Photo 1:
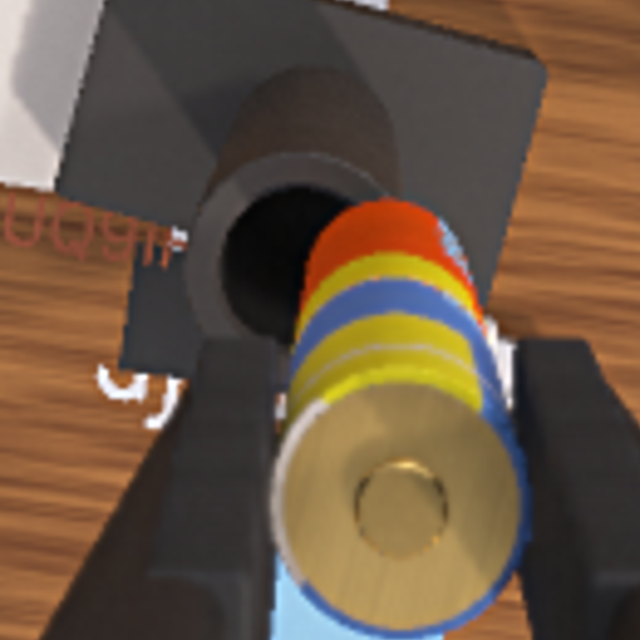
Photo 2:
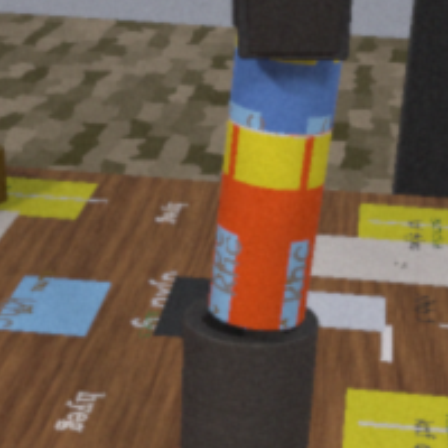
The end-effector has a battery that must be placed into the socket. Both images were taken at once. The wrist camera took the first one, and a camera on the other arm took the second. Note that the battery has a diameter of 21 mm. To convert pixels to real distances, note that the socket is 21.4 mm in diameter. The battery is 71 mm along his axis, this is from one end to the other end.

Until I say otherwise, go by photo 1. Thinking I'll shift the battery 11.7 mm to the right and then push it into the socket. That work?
No. That move goes the wrong way. Swing the battery's rear end 4° away from the viewer, pivoting on its leading end. Move the battery 11.7 mm to the left. Then slide it straight in.

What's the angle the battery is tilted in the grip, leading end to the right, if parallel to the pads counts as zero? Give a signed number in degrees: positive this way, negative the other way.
1
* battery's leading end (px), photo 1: [387, 282]
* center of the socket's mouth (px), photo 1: [298, 269]
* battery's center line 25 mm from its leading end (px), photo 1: [390, 338]
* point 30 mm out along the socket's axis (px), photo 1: [288, 352]
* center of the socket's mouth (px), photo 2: [251, 316]
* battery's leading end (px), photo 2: [256, 312]
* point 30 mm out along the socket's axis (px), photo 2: [258, 186]
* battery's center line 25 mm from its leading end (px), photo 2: [270, 198]
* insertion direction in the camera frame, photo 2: [-0.04, 0.83, 0.55]
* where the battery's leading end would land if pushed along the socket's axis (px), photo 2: [255, 337]
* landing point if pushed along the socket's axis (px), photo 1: [386, 267]

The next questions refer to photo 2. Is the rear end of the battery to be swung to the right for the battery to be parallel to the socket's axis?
no

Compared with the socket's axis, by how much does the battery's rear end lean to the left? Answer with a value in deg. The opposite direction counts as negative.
-4
